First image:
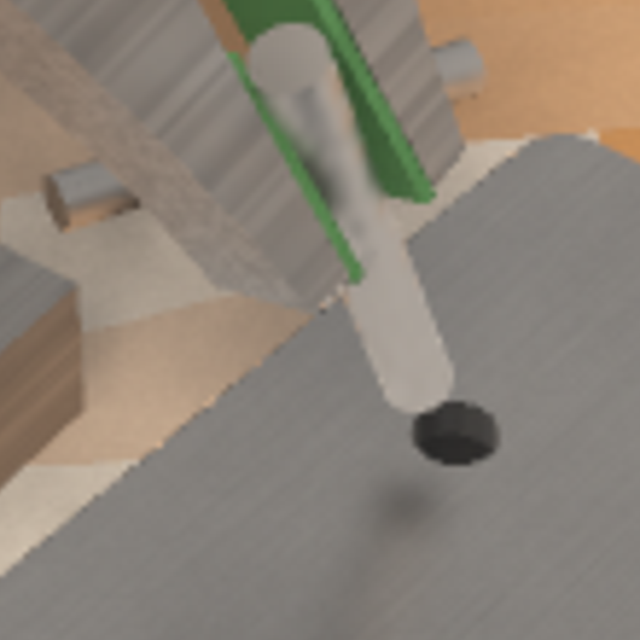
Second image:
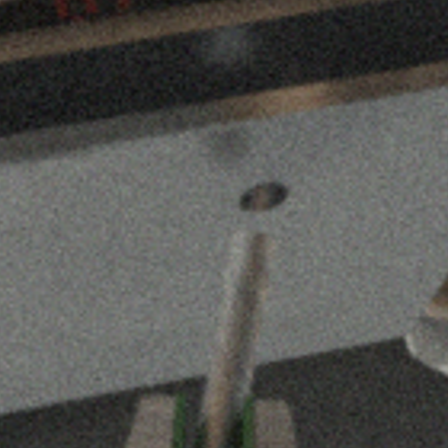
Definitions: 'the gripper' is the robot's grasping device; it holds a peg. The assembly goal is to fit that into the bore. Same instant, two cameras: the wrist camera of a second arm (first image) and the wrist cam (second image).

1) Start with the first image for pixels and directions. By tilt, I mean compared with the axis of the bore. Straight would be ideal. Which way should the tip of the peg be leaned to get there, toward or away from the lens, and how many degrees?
Toward the lens, 18°

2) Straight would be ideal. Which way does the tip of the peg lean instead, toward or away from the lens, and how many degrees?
Away from the lens, 18°

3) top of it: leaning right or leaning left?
left

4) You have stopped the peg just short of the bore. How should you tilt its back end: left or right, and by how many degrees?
Right, 12°

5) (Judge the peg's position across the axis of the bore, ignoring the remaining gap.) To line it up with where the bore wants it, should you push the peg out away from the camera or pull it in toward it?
Push out

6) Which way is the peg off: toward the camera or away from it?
Toward the camera, 1.3 mm.

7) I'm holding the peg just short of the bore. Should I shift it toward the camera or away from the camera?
I should shift it away from the camera.

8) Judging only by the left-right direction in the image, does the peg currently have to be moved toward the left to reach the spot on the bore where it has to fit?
No

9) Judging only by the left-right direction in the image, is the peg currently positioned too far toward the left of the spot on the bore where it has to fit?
Yes
